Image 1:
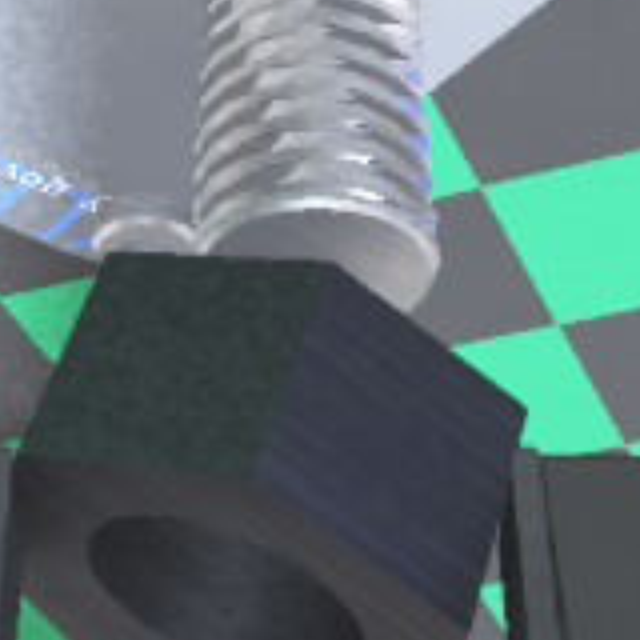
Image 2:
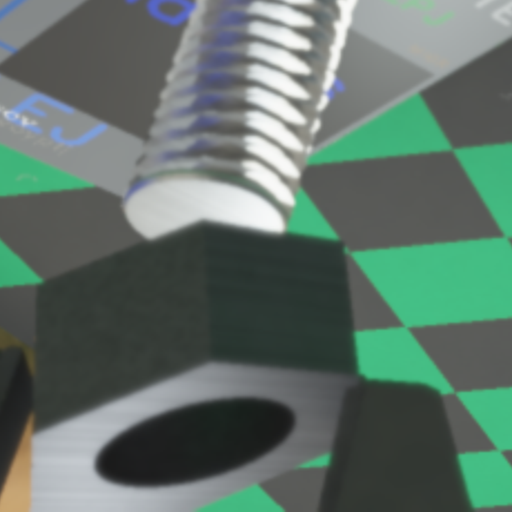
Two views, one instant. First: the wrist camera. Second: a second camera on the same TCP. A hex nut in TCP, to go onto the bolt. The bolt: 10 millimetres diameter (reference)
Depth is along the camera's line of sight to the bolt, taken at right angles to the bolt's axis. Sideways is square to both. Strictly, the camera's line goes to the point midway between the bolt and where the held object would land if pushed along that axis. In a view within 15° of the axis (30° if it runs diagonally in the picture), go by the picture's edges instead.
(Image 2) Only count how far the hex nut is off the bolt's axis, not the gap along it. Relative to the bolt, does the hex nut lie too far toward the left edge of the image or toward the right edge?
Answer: It lies too far toward the right edge.
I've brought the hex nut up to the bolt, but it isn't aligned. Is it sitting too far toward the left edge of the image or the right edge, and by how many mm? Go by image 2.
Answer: The right edge, 0.7 mm
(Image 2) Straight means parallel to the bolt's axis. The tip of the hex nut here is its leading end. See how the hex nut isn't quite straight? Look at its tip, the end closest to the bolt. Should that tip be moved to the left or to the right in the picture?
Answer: Right
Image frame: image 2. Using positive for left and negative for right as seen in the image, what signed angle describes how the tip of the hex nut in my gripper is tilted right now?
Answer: 18°
